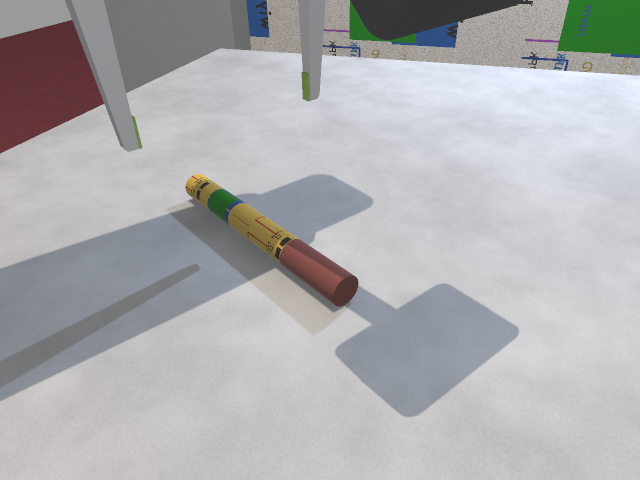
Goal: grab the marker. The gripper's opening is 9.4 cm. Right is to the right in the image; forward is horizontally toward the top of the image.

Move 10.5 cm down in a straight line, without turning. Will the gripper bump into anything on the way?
Yes.
